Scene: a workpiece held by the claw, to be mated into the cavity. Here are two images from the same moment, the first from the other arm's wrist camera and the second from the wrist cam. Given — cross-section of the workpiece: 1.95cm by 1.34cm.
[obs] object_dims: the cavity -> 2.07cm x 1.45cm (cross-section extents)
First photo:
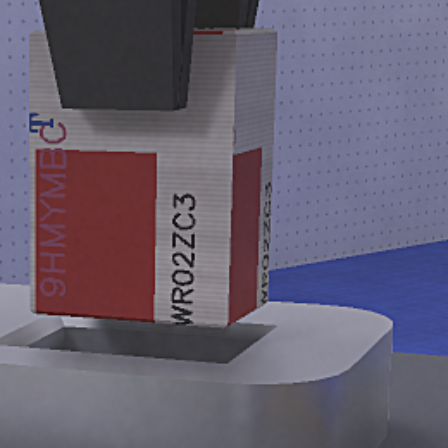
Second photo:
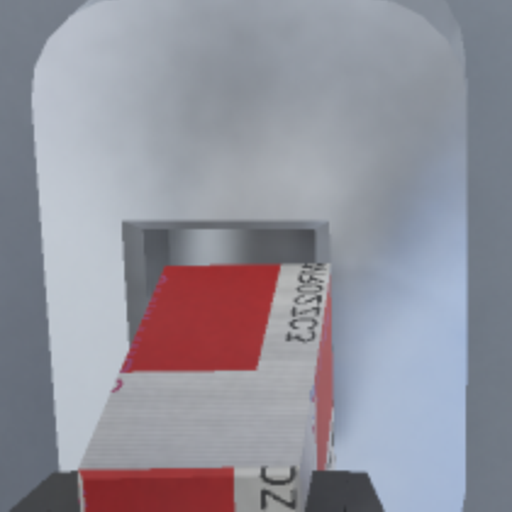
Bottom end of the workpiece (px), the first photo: [150, 309]
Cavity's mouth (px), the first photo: [135, 334]
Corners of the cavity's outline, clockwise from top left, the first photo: [6, 342], [64, 312], [261, 327], [216, 359]
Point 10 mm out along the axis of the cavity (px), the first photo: [136, 230]
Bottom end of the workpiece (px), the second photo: [252, 370]
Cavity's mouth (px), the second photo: [230, 348]
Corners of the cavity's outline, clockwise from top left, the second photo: [138, 236], [313, 236], [318, 456], [151, 456]
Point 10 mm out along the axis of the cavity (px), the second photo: [207, 420]
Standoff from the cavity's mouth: 2.1 mm
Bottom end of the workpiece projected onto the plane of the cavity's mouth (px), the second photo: [256, 356]
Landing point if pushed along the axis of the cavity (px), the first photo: [150, 330]

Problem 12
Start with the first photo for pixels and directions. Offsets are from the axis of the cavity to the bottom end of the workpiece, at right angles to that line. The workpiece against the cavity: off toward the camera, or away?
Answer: away

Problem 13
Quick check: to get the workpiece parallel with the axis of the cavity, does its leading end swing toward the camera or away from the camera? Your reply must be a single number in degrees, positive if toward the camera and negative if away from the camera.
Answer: -1

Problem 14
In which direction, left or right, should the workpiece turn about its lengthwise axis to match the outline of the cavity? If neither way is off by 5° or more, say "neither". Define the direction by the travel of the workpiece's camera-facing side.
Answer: neither

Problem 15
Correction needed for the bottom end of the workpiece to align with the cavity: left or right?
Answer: Left

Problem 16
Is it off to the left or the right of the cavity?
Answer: right
